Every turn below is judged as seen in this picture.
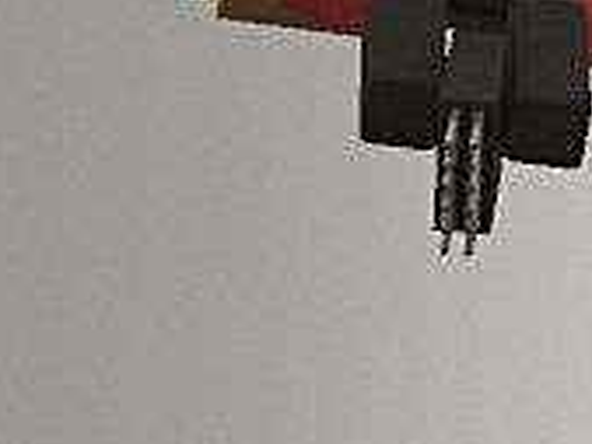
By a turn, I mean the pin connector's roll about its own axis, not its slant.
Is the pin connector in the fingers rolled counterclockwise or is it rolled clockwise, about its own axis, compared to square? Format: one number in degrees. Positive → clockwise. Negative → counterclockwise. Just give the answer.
-6

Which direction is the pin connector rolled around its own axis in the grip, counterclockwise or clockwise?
counterclockwise
